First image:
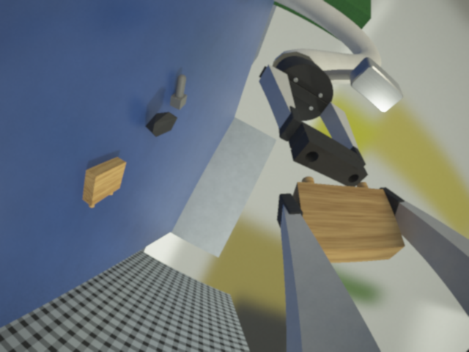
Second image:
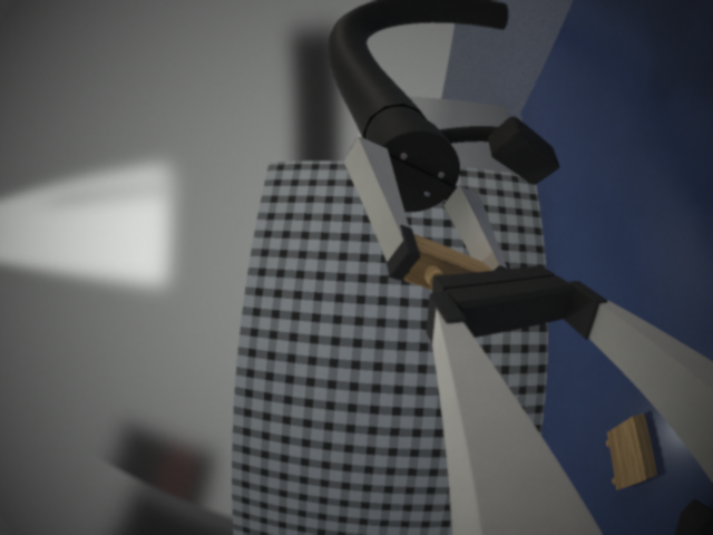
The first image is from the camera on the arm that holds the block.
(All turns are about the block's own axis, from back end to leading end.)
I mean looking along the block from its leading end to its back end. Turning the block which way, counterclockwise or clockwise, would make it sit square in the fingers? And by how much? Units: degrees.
1° clockwise
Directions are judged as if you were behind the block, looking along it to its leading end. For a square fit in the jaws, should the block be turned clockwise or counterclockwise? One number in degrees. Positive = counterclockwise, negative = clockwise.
1
